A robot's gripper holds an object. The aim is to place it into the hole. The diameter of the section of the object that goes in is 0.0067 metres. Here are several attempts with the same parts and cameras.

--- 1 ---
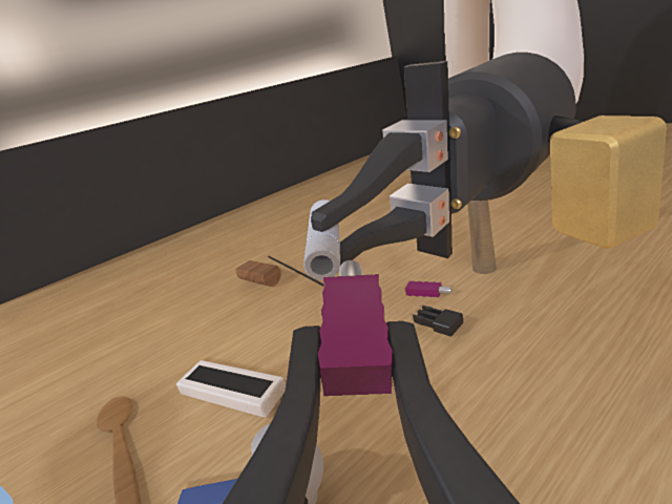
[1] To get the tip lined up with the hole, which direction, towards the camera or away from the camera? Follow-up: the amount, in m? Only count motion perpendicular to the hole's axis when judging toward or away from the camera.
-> away, 0.004 m
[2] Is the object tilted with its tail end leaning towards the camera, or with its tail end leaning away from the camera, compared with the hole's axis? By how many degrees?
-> towards, 1.6°
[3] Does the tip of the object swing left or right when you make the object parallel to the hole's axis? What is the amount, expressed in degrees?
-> left, 0.7°
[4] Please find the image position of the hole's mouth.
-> [321, 265]

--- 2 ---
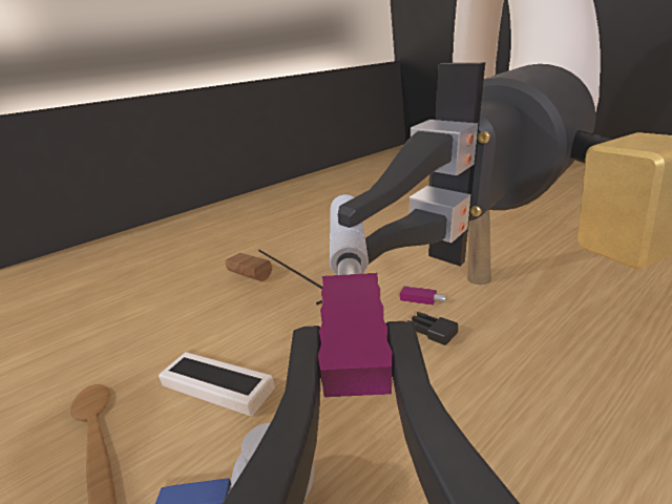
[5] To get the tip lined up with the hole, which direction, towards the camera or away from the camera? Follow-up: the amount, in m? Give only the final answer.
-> 0.000 m
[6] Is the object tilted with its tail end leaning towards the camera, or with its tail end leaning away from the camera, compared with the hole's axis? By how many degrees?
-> 0.0°
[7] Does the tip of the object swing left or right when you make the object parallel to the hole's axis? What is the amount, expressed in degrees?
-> 0.0°
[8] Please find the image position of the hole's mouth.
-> [348, 263]

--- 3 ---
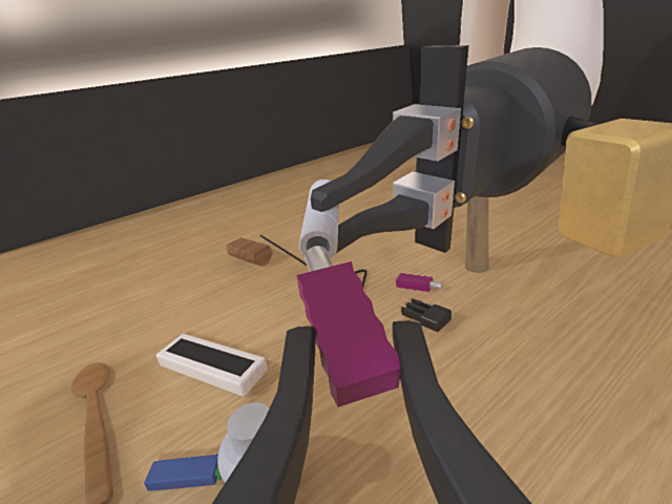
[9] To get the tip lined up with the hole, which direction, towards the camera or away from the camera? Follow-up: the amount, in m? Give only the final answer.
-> away, 0.002 m
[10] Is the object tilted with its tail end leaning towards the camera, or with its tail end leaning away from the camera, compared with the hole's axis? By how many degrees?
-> away, 7.3°
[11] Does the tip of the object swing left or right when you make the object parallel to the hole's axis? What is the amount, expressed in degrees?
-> right, 19.7°
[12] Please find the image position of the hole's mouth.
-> [318, 246]
